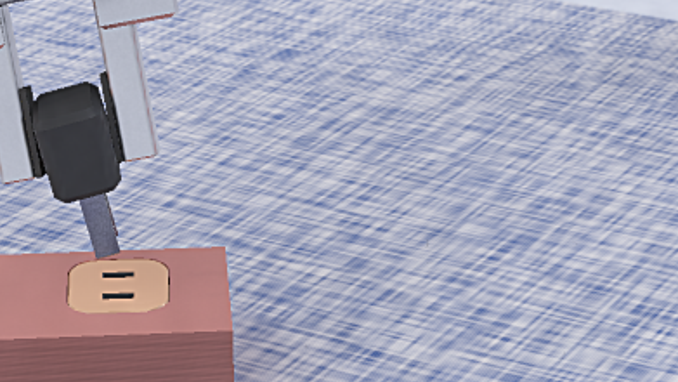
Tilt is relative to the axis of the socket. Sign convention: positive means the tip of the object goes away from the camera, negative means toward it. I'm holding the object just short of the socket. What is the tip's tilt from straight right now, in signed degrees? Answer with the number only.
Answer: -3
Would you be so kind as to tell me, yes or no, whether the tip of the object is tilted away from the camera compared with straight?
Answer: No
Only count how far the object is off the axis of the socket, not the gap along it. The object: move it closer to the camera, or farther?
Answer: Farther
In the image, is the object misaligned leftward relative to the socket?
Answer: Yes
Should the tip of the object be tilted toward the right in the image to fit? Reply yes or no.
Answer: no
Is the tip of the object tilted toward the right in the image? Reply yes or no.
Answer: yes
